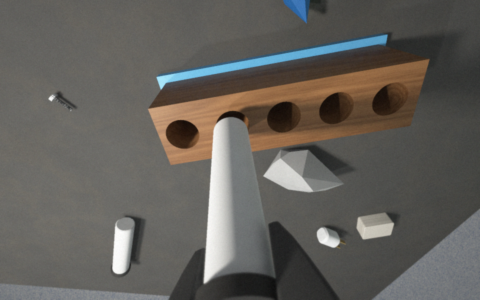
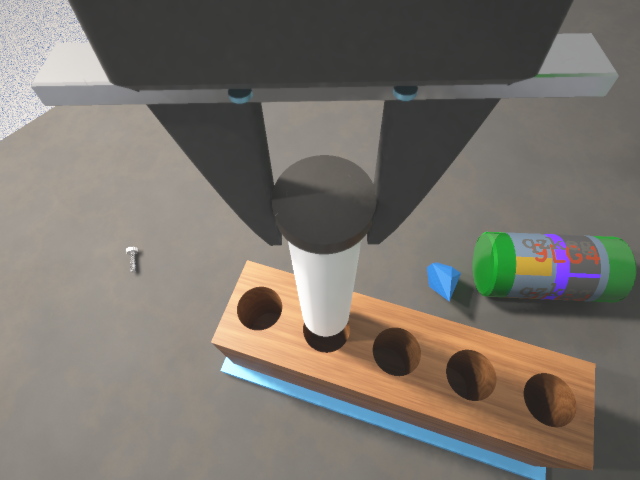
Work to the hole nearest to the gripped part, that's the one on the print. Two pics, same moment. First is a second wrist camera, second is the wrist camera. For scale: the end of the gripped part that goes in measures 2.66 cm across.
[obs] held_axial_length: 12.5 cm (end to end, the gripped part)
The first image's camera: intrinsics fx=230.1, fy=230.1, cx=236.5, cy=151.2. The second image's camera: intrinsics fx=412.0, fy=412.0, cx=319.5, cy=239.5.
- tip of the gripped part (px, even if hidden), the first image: (230, 132)
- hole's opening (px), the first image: (232, 126)
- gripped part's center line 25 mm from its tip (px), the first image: (231, 150)
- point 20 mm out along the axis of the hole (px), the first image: (233, 138)
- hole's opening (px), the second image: (326, 329)
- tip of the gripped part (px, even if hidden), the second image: (326, 313)
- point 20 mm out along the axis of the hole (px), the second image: (326, 319)
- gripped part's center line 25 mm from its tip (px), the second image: (325, 300)
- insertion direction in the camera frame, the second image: [0.02, 0.46, 0.89]
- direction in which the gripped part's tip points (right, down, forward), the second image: [0.02, 0.44, 0.90]
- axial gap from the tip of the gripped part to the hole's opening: 17.0 mm
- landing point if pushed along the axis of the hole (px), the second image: (326, 322)
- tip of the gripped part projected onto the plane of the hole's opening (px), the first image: (230, 122)
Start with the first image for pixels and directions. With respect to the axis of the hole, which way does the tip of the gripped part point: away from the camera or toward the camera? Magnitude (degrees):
toward, 1°
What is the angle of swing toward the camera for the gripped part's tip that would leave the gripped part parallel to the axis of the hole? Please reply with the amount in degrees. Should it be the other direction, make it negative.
-1
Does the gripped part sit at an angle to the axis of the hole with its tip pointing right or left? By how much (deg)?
0°
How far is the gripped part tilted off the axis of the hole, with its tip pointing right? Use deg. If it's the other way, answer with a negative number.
0
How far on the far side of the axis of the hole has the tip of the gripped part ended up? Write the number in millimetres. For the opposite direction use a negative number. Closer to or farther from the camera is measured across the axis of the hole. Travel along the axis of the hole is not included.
-3.9
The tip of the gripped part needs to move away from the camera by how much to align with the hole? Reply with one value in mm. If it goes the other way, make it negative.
+3.9
